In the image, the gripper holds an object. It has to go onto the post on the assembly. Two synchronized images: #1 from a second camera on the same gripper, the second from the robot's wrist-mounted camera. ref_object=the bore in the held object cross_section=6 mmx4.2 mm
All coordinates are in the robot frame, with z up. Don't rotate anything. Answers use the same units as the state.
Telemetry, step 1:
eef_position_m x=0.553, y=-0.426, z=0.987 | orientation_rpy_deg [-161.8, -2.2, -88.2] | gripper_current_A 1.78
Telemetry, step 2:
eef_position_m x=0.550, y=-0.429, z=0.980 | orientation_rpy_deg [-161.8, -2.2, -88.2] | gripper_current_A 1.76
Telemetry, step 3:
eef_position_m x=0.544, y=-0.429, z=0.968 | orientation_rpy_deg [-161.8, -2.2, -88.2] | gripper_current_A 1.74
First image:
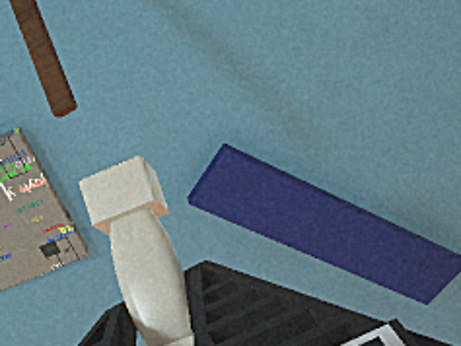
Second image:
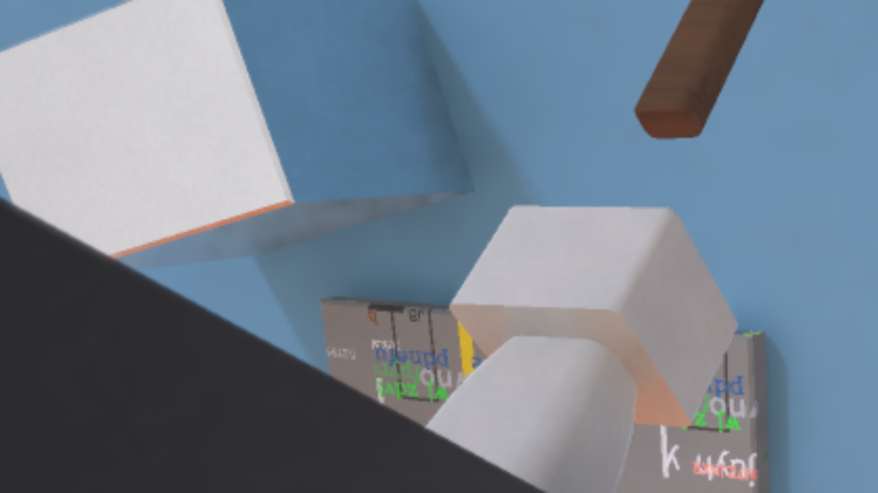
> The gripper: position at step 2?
x=0.550, y=-0.429, z=0.980
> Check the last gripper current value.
1.74 A
